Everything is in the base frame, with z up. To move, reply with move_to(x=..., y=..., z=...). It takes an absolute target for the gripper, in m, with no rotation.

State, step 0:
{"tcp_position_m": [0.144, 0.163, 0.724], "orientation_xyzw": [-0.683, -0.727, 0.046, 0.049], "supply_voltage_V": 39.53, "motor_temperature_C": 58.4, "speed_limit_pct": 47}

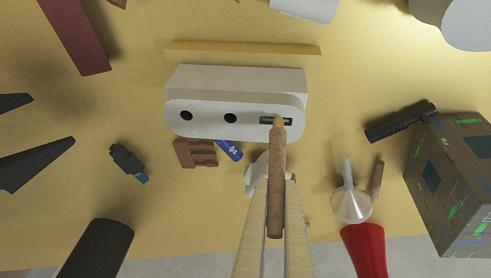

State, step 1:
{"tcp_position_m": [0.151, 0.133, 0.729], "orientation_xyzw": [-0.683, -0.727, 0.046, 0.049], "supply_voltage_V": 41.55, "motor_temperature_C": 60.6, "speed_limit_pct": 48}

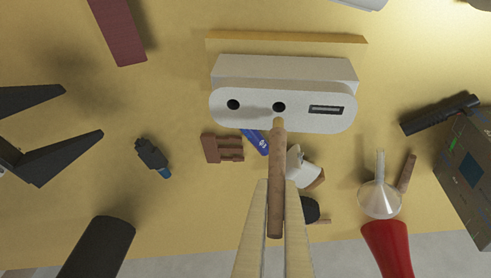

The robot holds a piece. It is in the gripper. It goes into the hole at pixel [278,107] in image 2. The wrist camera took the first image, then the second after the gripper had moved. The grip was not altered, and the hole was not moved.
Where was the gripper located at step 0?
[0.144, 0.163, 0.724]
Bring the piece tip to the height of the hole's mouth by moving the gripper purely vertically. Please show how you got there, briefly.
Now at [0.151, 0.133, 0.729]
Move by [0.000, 0.000, -0.007]
x: 0.151 + 0.000 = 0.151
y: 0.133 + 0.000 = 0.133
z: 0.729 - 0.007 = 0.722
So: move_to(x=0.151, y=0.133, z=0.722)
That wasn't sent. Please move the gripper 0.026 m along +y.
move_to(x=0.151, y=0.159, z=0.729)
